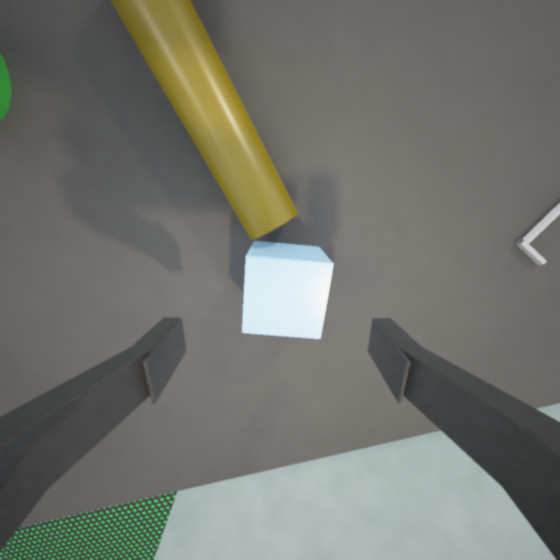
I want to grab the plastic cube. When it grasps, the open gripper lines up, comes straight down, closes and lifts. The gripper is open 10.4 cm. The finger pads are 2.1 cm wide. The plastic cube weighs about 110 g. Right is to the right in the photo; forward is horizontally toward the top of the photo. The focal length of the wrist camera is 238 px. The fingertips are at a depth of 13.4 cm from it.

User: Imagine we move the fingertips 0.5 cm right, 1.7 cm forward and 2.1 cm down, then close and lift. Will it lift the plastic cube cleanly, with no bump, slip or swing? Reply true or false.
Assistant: true

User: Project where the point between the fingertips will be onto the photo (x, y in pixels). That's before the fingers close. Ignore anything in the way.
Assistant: (284, 292)

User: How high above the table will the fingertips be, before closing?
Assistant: 4.4 cm

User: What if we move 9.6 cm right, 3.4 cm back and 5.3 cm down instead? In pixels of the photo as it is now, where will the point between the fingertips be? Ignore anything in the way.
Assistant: (395, 335)

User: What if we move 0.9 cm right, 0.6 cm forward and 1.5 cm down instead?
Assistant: (292, 313)
